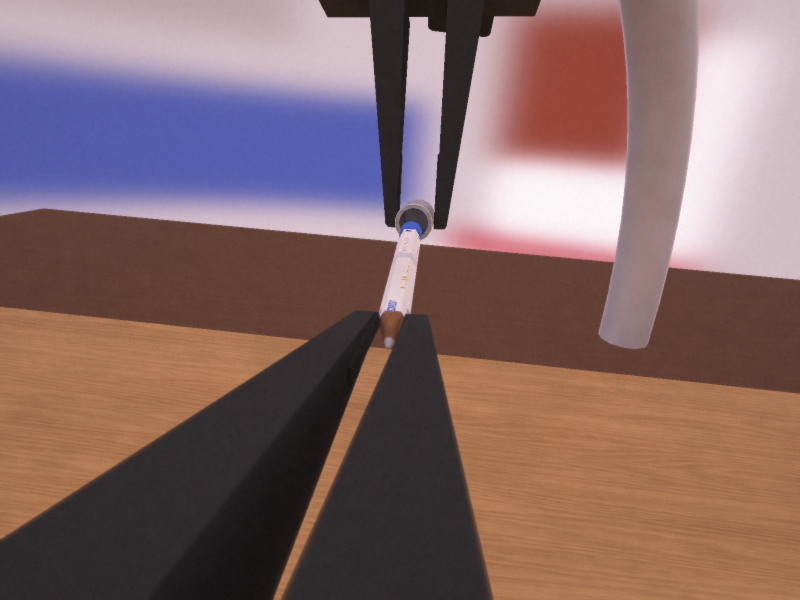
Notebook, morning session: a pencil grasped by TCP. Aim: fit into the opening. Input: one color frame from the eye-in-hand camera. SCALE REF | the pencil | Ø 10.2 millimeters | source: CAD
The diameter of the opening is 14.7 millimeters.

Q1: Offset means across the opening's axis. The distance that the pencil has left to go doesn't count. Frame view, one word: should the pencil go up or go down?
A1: up
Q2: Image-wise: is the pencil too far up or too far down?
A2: Too far down
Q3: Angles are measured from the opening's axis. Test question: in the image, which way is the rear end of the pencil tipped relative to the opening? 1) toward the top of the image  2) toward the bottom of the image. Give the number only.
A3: 2
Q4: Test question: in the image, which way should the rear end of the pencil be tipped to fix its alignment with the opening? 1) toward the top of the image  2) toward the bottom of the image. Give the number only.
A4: 1
